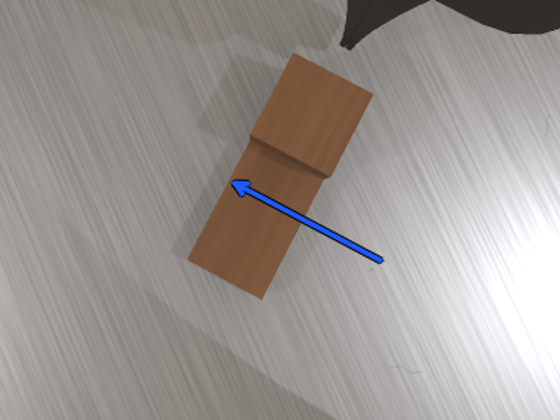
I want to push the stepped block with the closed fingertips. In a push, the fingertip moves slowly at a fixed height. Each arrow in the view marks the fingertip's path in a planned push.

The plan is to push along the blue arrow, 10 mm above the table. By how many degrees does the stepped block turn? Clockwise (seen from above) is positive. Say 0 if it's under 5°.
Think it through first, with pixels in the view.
The push goes from (380, 260) to (234, 183).
In the view, it goes mostly left.
The center of mass is at (288, 156).
The push's line passes below the center of mass.
Pushing left, below the center of mass, turns it clockwise.
Answer: 41
